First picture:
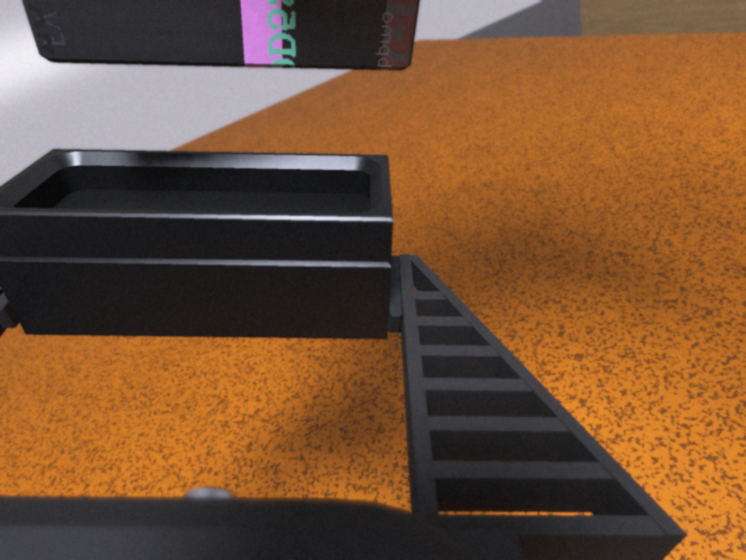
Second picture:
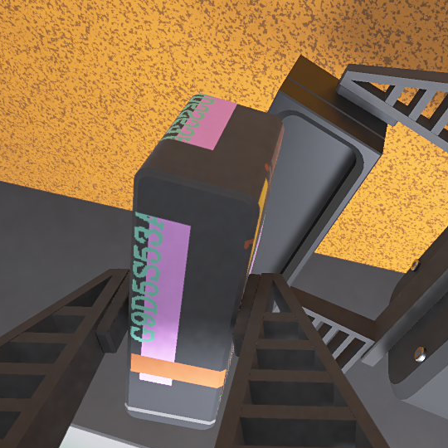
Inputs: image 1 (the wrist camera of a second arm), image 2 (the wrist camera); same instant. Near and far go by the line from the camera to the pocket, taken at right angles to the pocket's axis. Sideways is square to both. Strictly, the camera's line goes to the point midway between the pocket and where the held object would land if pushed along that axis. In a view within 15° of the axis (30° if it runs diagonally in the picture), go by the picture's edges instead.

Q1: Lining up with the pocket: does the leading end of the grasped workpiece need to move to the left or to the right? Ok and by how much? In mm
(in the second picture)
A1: Right, 10.6 mm
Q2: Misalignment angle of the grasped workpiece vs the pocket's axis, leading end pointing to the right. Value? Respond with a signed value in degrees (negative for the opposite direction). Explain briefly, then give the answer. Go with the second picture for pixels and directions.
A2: Leading end at (219, 228)
30 mm back along its center line: (184, 317)
If it were straight, that would be at (169, 320)
The difference has a component of 13.2 px to the right
At about 5.76 px/mm, that's 13.2 / 5.76 = 2.3 mm
Its rear end leans asin(2.3 / 30) = 4° that way, so its leading end points to the left
Answer: -4
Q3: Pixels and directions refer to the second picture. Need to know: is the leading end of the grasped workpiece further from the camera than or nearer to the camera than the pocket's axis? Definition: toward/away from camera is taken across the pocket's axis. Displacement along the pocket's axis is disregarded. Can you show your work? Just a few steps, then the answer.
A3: The second picture: leading end at (219, 228), pocket at (270, 227)
The first picture: leading end at (240, 51), pocket at (202, 179)
Let g be the gap along the axis, d the offset away from the second picture's camera, and s the offset to the right in the second picture
s ≈ -10.6 mm
In the second picture it looks 4.9 mm out along the axis: 0.6 g + 0.8 d + 0.05 s = 4.9
In the first picture it looks 20.7 mm out along the axis: 0.92 g + 0.12 d - 0.38 s = 20.7
Solving: g = 19.1 mm, d = -7.5 mm
Answer: Nearer
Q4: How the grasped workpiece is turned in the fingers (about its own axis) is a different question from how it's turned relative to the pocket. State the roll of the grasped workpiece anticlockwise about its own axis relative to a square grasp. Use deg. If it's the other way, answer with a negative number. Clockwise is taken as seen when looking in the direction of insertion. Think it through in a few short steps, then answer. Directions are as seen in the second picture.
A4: Across its leading end, its midline runs from (182, 219) to (256, 238)
Square in the fingers, that would run from (182, 227) to (256, 229)
So it's rolled about 15° clockwise
Answer: -15
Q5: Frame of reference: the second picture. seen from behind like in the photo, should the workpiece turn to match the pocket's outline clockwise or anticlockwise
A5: clockwise
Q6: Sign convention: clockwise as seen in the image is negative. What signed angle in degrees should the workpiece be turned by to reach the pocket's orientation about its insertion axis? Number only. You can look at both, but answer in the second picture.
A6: -14
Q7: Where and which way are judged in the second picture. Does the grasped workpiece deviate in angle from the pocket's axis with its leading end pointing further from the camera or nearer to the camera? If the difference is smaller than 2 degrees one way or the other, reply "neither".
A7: Further
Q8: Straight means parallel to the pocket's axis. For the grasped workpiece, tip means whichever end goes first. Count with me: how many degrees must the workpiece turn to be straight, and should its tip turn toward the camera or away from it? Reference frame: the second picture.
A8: 4 degrees, toward the camera.
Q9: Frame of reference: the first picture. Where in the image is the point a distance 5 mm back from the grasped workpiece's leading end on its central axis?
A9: (237, 20)
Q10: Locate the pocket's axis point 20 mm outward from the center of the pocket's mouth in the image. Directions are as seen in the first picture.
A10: (179, 59)
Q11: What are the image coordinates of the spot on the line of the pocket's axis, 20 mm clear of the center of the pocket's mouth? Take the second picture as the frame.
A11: (250, 273)
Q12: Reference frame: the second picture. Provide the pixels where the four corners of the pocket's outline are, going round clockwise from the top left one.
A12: (285, 112), (361, 159), (258, 311), (197, 281)
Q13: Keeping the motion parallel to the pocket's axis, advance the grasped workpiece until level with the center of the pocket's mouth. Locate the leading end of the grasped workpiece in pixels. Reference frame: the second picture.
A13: (242, 186)
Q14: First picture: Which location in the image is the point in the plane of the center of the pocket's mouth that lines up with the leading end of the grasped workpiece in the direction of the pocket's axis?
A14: (253, 156)
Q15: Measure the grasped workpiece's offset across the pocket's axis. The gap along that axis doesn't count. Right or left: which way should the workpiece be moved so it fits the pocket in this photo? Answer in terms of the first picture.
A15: left
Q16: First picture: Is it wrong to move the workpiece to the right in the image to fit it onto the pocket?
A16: Yes
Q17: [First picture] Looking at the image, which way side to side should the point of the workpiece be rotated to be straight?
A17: Right
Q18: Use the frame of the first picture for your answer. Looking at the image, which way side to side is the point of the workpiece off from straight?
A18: Left
